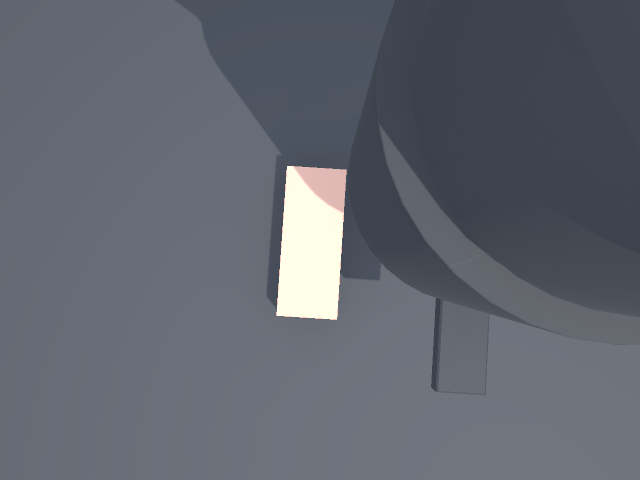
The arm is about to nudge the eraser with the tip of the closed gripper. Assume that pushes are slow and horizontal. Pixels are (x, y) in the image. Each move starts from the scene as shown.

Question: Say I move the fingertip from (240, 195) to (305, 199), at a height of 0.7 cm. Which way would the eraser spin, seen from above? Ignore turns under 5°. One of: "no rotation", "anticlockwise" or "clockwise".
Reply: clockwise

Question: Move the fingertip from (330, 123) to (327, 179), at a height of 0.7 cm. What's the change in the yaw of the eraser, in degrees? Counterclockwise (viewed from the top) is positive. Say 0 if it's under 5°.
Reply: 0

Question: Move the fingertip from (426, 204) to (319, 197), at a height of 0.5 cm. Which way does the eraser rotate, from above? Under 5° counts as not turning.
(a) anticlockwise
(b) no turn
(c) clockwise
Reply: a

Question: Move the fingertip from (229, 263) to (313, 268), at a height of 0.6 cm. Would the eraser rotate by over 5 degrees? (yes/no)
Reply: yes

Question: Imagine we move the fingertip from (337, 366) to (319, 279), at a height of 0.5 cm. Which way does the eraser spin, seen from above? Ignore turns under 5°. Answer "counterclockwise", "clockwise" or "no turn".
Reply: no turn

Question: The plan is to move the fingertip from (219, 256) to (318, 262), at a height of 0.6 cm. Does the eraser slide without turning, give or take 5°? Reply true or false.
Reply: false
